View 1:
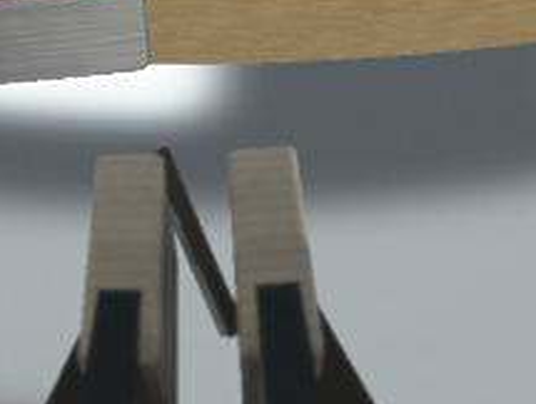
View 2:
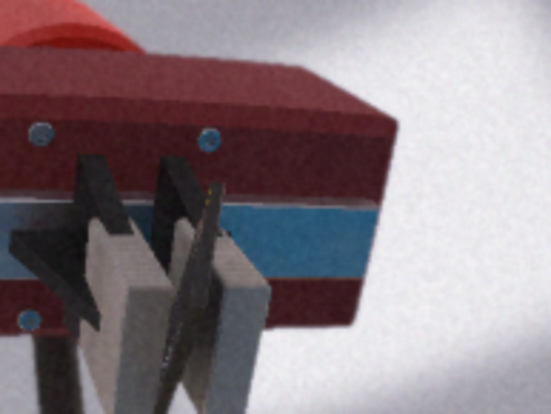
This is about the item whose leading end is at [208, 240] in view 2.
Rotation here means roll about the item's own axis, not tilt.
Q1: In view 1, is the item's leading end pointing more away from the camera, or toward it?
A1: away

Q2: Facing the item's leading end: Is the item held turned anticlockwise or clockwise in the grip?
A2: clockwise

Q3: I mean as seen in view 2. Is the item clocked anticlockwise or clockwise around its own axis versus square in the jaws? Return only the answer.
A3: clockwise
